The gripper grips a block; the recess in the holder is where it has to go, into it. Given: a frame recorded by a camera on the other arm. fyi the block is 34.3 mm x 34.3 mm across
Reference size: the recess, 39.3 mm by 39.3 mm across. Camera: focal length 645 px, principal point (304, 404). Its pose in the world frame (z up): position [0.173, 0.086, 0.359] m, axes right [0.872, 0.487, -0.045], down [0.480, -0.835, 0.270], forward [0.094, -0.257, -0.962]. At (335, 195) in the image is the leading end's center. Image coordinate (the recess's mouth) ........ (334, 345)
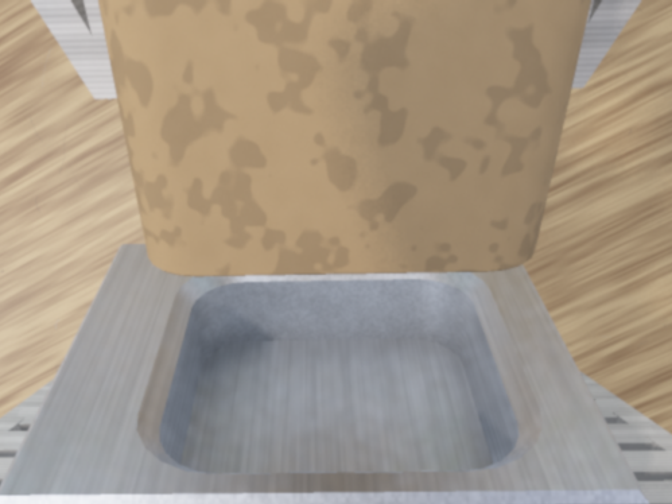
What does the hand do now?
It's lined up and straight, so push it straight in.

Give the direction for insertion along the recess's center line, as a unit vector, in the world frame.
[0.45, -0.79, -0.41]

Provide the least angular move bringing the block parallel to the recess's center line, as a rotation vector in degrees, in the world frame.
[0, 0, 0]

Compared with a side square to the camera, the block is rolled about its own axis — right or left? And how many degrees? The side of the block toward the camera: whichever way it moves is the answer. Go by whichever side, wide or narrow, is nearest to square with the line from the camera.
2 degrees right

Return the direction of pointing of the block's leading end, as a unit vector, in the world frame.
[0.45, -0.79, -0.41]
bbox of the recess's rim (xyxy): [143, 265, 539, 460]
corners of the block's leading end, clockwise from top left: (194, 143), (470, 138), (548, 272), (138, 279)
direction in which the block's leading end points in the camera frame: [0.02, 0.77, 0.64]

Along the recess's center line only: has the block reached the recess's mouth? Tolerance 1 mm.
no
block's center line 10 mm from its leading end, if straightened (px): (336, 91)
